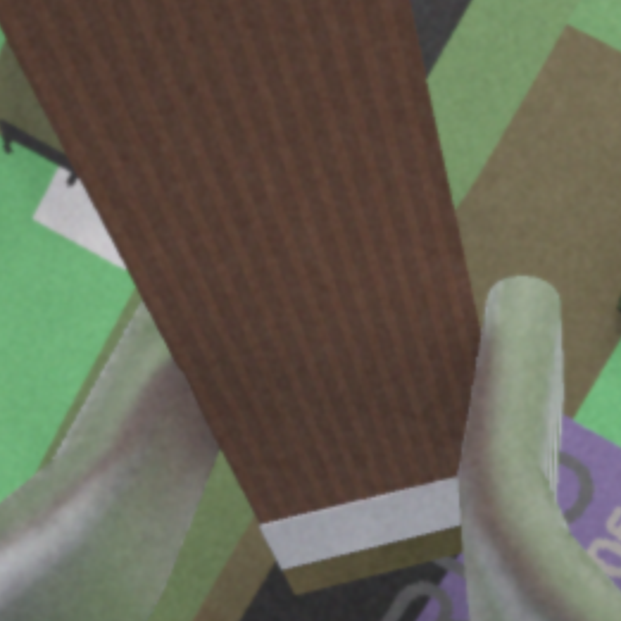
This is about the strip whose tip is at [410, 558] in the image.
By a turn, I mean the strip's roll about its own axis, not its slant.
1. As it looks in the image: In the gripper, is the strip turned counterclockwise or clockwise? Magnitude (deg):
counterclockwise, 15 deg
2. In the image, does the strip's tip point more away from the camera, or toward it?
away
